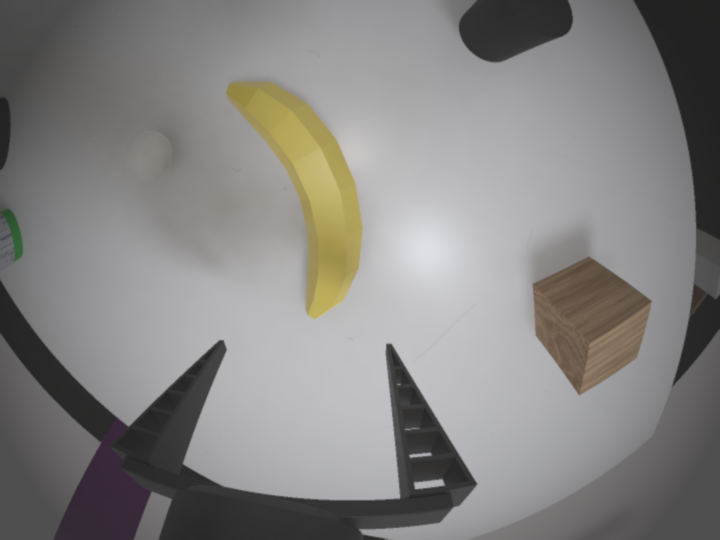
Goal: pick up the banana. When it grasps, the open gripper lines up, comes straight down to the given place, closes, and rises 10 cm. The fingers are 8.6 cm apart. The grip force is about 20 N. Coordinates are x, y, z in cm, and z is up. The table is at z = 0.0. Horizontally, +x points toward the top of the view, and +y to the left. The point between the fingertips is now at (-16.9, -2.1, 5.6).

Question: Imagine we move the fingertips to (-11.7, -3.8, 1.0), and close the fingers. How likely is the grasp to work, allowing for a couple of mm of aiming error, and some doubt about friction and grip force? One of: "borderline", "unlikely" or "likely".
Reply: likely

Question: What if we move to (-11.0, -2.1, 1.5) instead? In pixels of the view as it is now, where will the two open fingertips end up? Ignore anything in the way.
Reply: (232, 218) and (382, 213)

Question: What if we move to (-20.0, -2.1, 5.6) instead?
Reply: (239, 384) and (382, 388)
